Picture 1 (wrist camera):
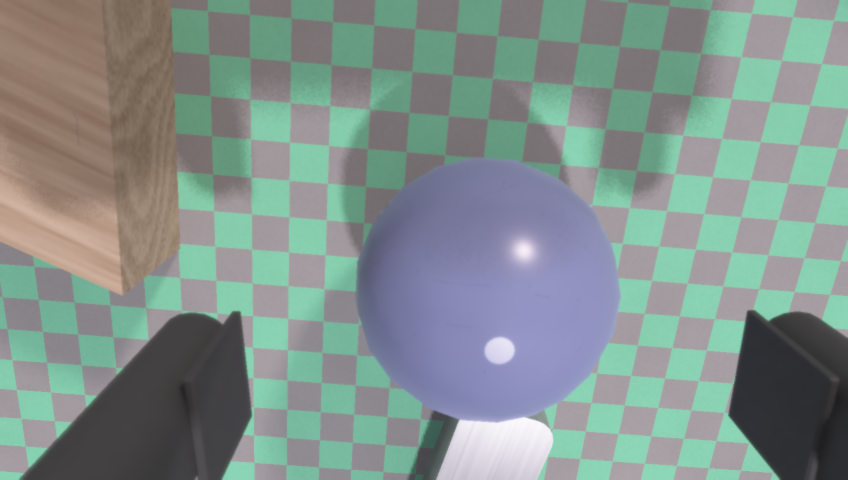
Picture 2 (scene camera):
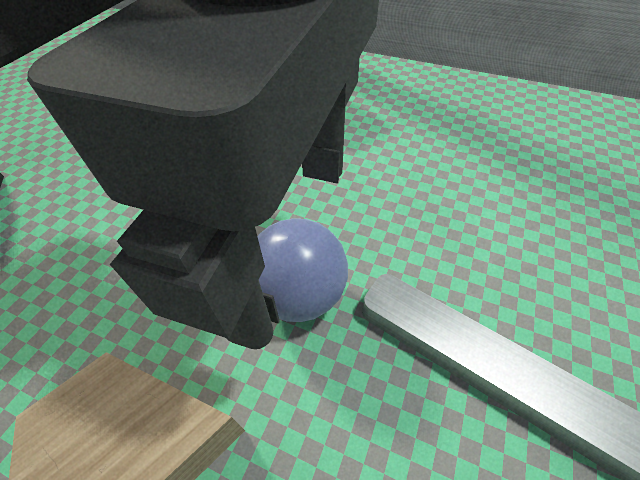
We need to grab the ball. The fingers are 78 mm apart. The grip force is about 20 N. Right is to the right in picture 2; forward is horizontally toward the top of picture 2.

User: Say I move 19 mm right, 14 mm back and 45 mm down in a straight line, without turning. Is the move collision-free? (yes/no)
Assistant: yes
